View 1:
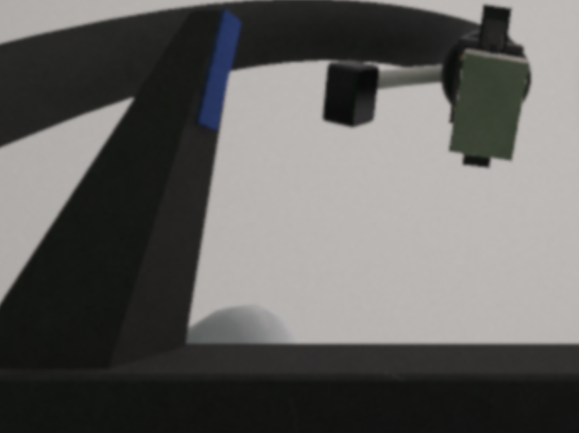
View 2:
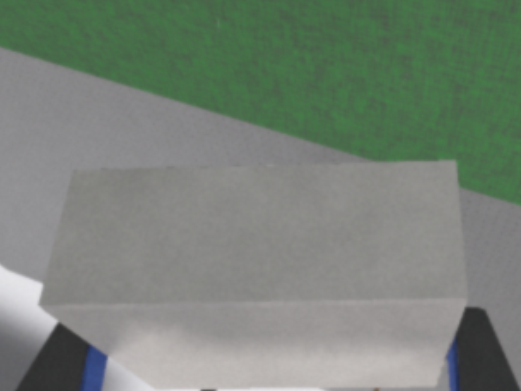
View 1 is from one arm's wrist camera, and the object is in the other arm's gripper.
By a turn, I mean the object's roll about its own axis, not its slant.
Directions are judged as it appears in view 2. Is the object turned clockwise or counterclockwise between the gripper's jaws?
counterclockwise
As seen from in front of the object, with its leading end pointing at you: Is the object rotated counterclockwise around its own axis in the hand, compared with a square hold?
no
